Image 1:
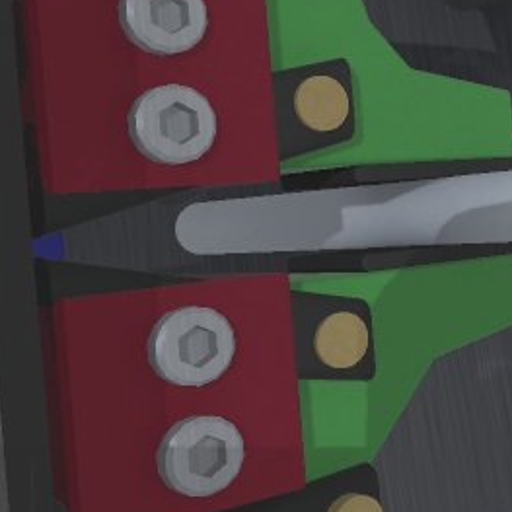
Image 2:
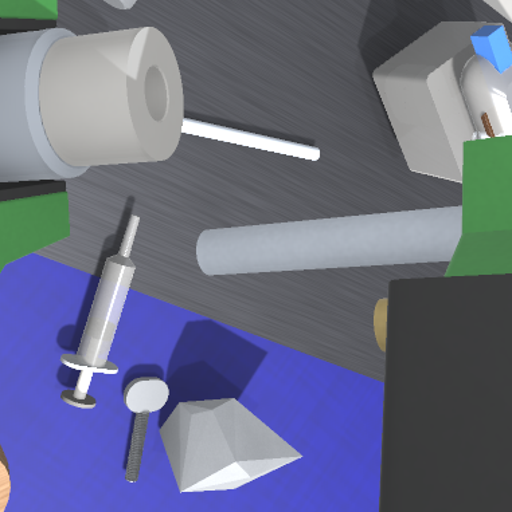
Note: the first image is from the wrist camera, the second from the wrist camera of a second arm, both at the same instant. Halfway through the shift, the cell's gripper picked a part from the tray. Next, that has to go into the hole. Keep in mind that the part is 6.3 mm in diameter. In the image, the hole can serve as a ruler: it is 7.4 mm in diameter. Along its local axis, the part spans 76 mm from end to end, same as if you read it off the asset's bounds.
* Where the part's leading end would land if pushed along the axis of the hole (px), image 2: [189, 252]
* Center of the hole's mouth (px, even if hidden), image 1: [326, 99]

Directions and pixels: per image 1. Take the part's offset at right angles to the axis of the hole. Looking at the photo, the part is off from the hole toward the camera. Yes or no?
Yes

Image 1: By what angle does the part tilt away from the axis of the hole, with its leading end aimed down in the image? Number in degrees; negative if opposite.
+11
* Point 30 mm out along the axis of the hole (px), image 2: [382, 71]
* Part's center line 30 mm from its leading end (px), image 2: [417, 236]
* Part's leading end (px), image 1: [201, 228]
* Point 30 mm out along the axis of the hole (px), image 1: [465, 127]
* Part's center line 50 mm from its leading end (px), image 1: [444, 211]

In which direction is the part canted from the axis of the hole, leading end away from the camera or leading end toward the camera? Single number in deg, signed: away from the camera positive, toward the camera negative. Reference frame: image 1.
+4
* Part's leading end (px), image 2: [208, 252]
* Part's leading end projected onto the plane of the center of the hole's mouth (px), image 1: [190, 224]
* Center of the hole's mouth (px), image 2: [157, 93]
